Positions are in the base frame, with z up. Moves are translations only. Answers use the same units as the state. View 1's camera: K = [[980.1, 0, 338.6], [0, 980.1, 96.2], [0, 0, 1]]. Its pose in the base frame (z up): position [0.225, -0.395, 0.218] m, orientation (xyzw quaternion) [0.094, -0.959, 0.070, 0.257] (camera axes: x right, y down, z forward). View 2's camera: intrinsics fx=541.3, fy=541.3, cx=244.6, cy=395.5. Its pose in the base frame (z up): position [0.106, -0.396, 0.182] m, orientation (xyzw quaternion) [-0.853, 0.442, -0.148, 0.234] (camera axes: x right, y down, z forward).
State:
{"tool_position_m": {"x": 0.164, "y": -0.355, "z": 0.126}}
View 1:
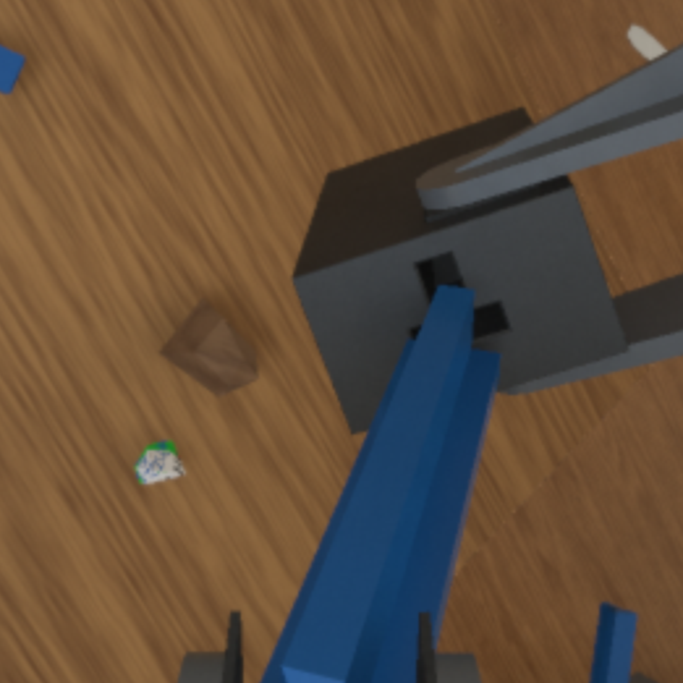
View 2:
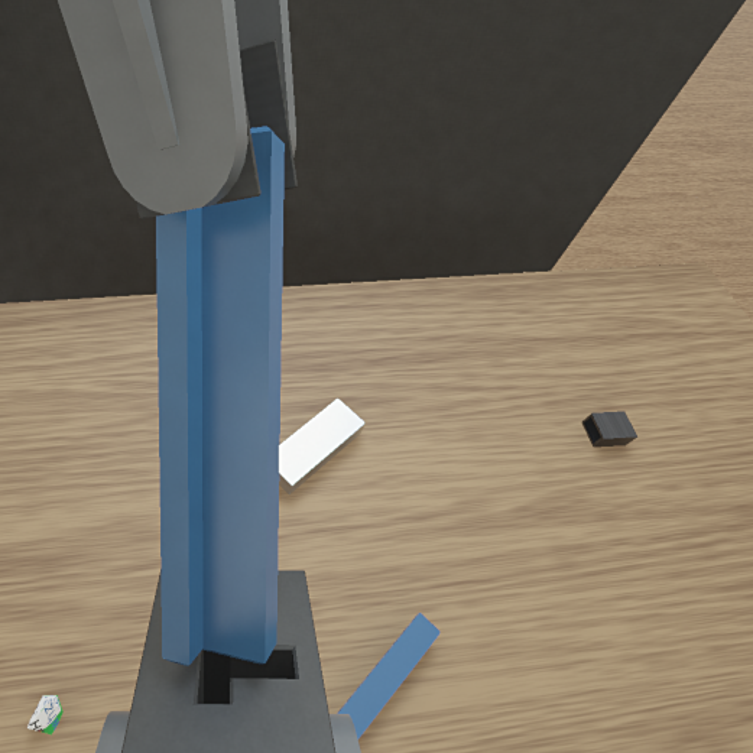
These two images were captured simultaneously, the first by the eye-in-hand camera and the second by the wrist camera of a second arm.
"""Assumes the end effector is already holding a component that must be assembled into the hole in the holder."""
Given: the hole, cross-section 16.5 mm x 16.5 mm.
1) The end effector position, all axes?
{"x": 0.164, "y": -0.355, "z": 0.126}
